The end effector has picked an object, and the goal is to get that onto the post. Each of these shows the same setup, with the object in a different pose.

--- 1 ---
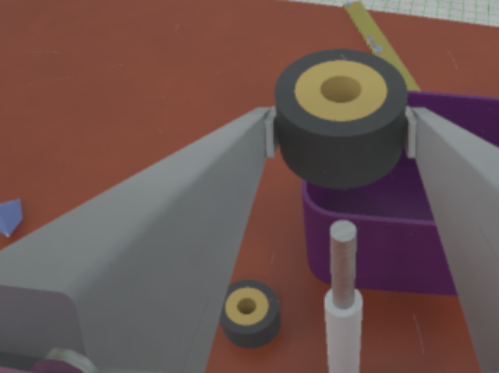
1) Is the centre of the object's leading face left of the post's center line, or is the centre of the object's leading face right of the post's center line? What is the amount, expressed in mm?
1 mm left

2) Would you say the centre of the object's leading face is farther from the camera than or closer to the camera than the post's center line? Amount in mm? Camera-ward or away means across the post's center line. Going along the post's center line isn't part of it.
0 mm

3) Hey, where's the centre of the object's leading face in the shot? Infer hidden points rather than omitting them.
(340, 143)

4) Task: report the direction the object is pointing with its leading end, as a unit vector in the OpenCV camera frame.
[-0.03, 0.75, 0.66]

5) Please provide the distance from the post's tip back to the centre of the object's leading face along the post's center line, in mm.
38

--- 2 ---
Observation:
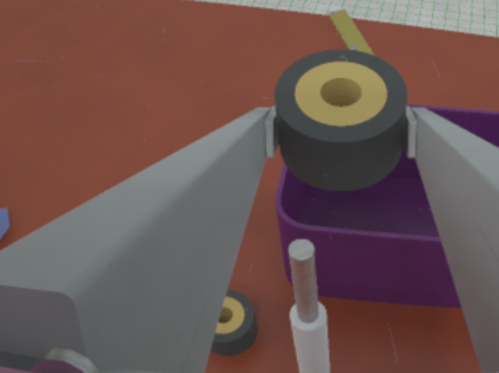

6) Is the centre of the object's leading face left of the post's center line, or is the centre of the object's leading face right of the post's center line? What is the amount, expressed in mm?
13 mm right

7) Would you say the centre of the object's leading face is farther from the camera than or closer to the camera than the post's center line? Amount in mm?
1 mm farther

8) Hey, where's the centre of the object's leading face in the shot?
(340, 143)

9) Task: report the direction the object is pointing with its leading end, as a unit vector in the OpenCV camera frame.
[-0.04, 0.72, 0.69]

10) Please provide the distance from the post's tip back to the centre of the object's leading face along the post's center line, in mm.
46

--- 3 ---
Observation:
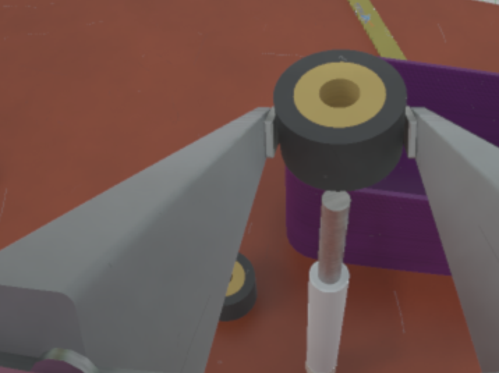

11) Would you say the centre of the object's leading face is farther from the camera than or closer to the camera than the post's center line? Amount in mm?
2 mm farther

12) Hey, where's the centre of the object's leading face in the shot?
(341, 143)

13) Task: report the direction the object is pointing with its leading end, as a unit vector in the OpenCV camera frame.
[-0.01, 0.71, 0.70]

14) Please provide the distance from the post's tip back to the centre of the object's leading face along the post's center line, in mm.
22

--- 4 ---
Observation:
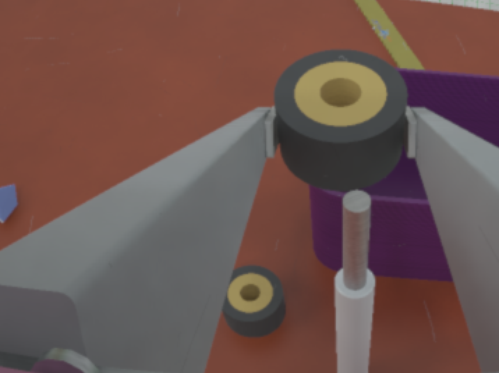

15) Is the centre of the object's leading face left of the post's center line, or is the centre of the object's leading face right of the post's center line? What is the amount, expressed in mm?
5 mm left

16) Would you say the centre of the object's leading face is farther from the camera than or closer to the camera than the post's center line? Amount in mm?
2 mm farther

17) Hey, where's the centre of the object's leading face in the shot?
(341, 143)

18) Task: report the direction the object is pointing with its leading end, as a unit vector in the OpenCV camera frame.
[-0.03, 0.72, 0.69]

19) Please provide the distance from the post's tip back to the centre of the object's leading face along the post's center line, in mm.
22

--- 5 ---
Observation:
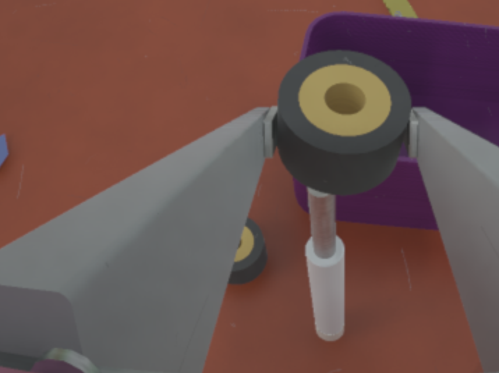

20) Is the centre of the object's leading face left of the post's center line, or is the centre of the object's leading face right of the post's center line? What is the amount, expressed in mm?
5 mm right

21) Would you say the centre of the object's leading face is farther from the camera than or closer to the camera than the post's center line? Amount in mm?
1 mm closer

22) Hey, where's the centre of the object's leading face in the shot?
(338, 144)

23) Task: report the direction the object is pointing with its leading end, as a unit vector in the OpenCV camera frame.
[-0.13, 0.65, 0.75]

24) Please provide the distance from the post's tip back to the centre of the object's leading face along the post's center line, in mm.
22

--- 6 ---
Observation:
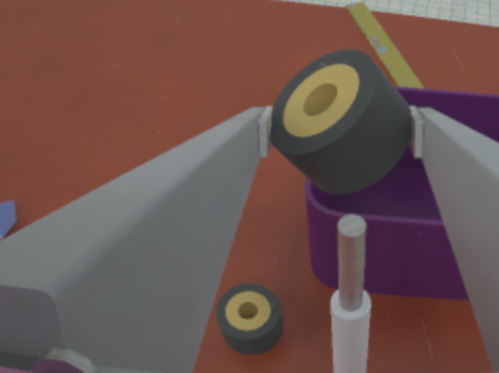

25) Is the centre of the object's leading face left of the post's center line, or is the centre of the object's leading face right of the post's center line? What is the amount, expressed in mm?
2 mm right

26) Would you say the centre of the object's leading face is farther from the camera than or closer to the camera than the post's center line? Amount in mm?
6 mm farther

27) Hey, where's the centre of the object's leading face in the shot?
(360, 142)

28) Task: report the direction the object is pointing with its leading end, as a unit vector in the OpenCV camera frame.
[0.51, 0.61, 0.61]

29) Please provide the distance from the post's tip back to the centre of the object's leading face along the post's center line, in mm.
28

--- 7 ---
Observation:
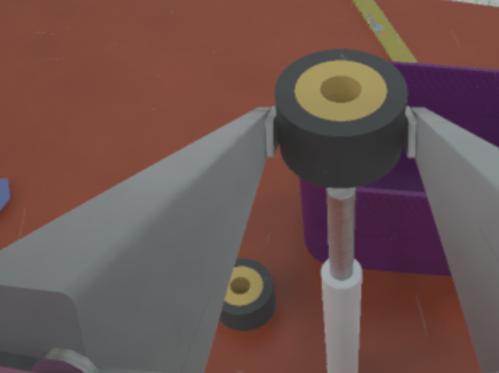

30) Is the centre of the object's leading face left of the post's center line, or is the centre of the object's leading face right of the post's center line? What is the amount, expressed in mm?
0 mm

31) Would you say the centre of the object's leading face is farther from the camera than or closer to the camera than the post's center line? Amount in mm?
0 mm

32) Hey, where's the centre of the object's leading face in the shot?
(340, 143)

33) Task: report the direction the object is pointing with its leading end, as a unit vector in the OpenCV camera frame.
[-0.03, 0.75, 0.66]

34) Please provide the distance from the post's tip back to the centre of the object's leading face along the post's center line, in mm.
18
